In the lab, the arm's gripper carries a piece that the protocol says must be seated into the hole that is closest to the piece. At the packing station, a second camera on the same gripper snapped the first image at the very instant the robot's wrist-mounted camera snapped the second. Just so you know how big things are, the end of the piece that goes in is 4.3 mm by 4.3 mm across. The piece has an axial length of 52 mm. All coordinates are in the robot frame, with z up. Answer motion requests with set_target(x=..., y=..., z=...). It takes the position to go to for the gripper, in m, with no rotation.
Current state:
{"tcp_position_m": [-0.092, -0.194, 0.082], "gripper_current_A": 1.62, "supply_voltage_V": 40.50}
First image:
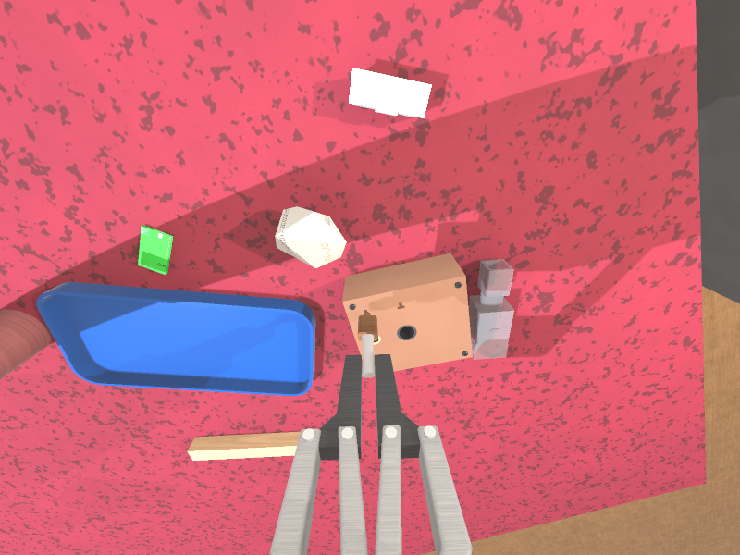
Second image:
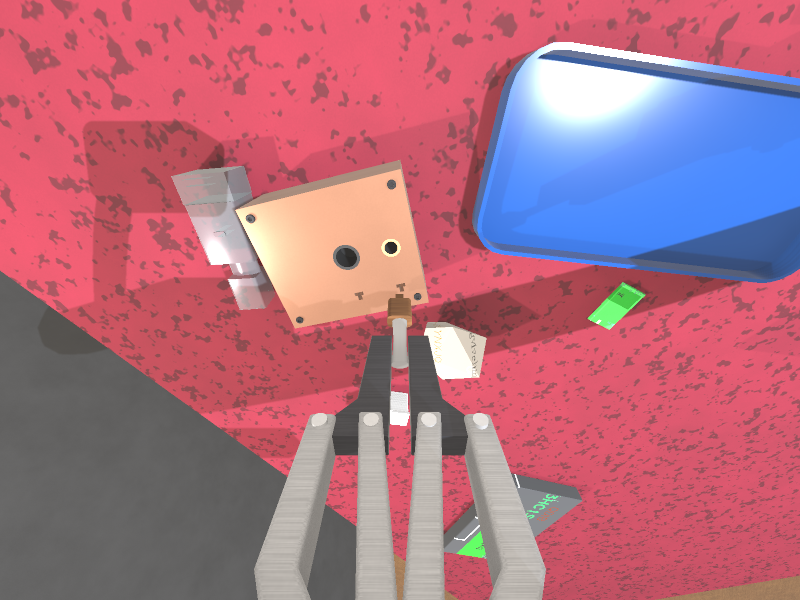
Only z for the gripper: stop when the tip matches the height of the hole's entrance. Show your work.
Now at [-0.092, -0.194, 0.082]
Move by [0.000, 0.000, -0.005]
x: -0.092 + 0.000 = -0.092
y: -0.194 + 0.000 = -0.194
z: 0.082 - 0.005 = 0.077
=> set_target(x=-0.092, y=-0.194, z=0.077)
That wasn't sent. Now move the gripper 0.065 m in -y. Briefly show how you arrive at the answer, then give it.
Now at [-0.092, -0.194, 0.082]
Move by [0.000, -0.065, 0.000]
x: -0.092 + 0.000 = -0.092
y: -0.194 - 0.065 = -0.259
z: 0.082 + 0.000 = 0.082
=> set_target(x=-0.092, y=-0.259, z=0.082)
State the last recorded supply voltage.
40.50 V
